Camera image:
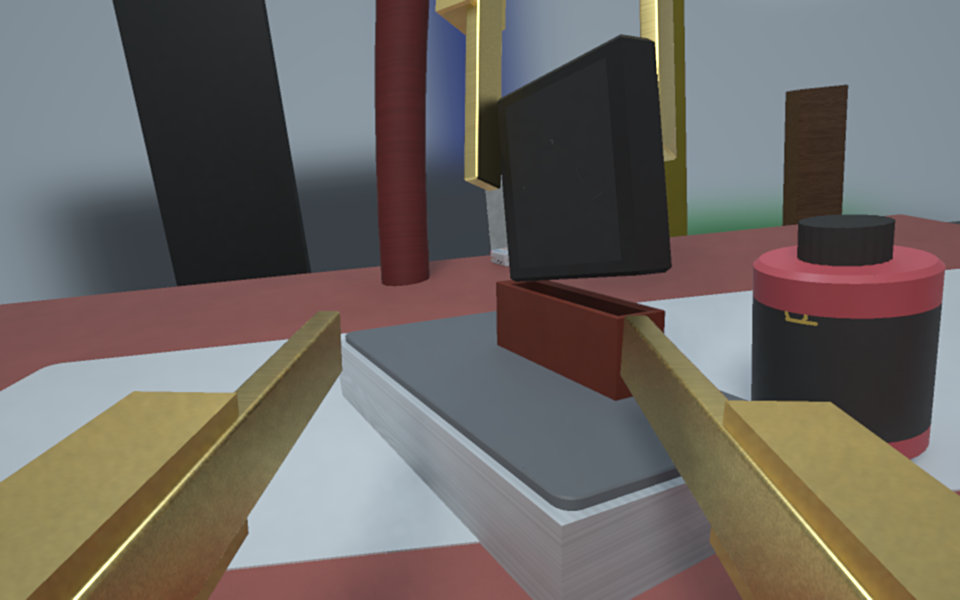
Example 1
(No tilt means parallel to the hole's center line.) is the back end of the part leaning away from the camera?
yes
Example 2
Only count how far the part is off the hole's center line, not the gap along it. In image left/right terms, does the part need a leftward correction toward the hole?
Yes
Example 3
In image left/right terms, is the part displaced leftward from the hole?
No
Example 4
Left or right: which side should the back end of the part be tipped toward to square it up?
Right
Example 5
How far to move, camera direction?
11.7 mm away from the camera.
